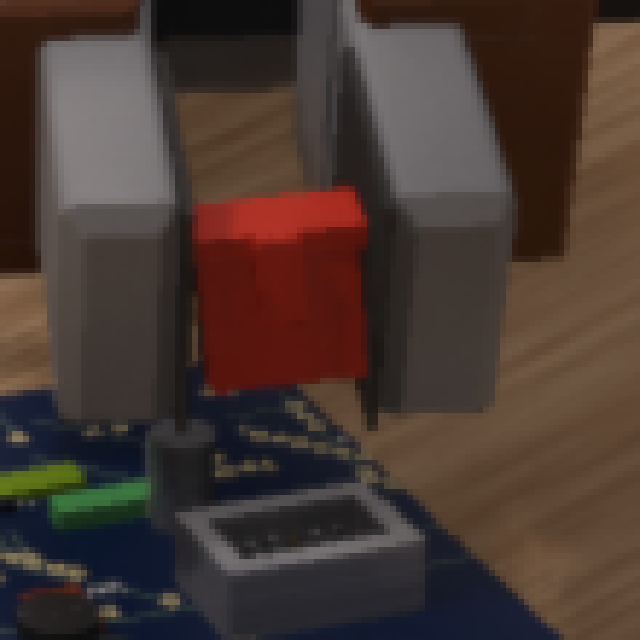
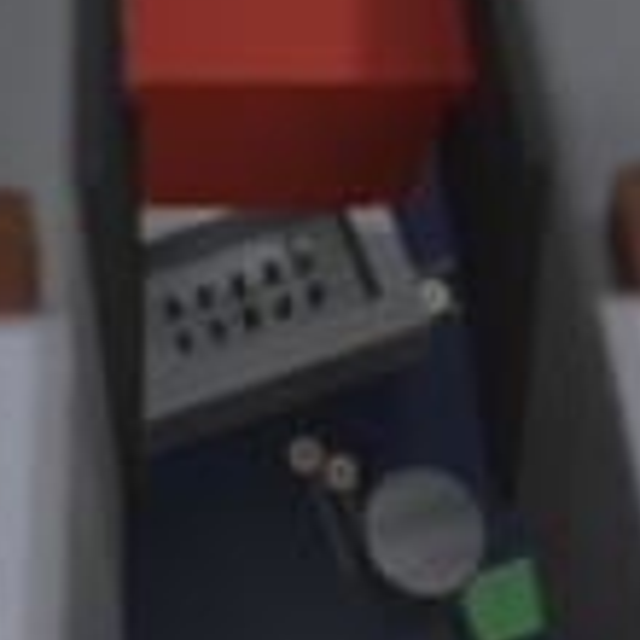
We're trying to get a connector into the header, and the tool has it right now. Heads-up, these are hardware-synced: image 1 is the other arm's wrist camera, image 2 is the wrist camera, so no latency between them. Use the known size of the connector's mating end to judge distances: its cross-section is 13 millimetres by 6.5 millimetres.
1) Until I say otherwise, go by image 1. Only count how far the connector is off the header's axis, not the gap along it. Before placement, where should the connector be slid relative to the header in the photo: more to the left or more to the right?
It should be slid more to the right.

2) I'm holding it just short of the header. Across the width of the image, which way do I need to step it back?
To the right.

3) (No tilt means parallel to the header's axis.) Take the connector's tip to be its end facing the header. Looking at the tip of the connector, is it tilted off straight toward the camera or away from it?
Away

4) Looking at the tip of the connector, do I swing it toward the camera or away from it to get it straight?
Toward

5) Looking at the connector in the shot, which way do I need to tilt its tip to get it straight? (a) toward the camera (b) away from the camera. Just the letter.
a

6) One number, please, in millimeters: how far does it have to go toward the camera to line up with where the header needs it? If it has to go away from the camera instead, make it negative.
-1.3 mm

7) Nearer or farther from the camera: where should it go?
farther

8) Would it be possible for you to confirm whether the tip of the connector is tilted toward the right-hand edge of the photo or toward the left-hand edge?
It is tilted toward the right-hand edge.

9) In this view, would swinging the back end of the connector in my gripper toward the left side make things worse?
Yes

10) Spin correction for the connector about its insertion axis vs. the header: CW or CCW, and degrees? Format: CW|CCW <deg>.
CCW 17
